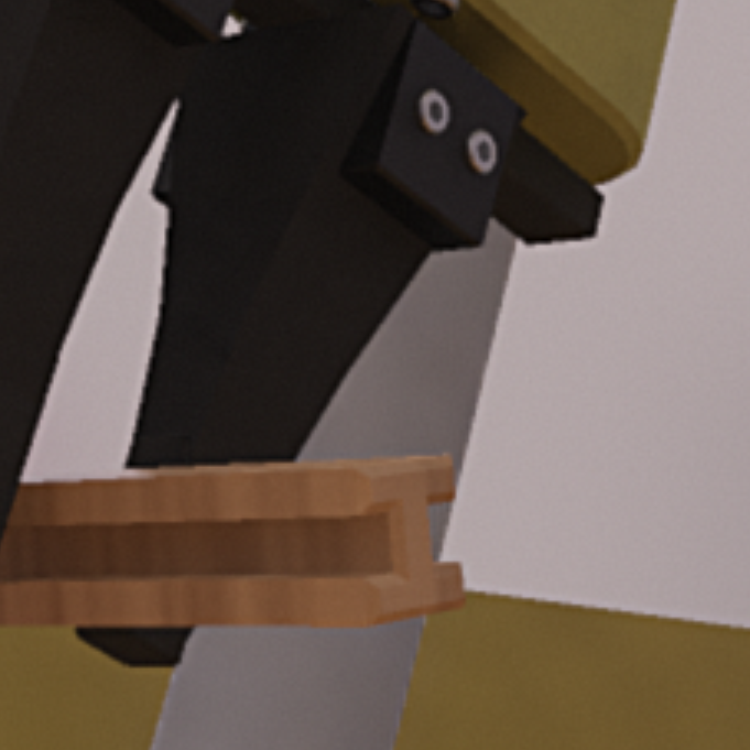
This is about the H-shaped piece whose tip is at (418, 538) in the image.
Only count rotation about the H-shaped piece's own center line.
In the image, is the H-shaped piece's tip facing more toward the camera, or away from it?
toward
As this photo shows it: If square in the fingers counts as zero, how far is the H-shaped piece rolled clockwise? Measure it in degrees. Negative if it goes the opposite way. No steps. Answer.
-29
